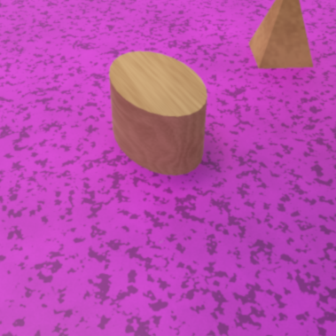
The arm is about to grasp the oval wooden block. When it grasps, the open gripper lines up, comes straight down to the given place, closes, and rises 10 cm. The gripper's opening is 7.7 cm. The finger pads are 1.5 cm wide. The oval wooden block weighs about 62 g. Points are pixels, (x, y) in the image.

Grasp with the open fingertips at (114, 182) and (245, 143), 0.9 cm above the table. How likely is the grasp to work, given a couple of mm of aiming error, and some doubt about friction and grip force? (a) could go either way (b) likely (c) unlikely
c
